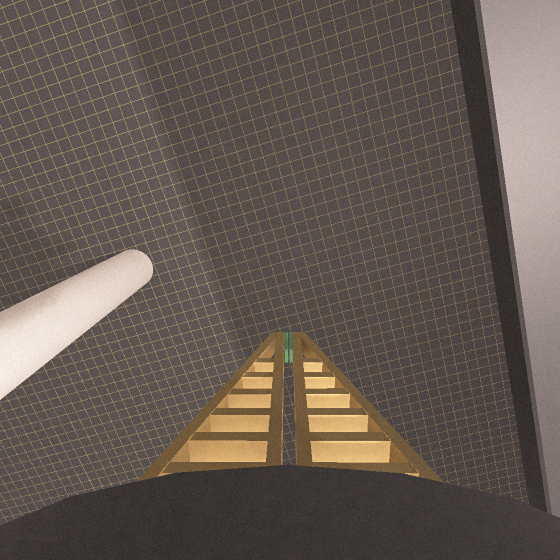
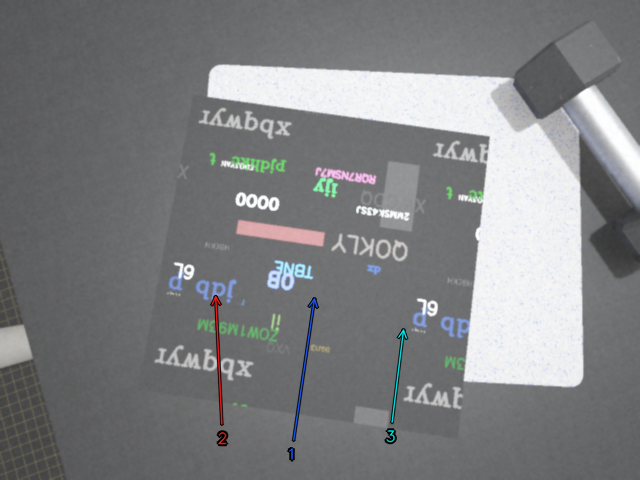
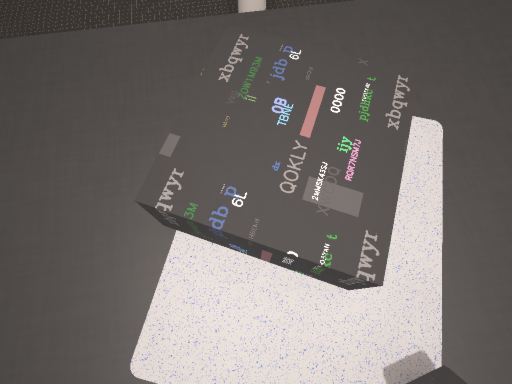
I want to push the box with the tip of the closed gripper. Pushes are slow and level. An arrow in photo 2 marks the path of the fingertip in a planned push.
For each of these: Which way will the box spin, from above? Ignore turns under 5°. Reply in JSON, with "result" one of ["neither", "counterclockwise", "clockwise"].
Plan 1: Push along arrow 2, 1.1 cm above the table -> {"result": "clockwise"}
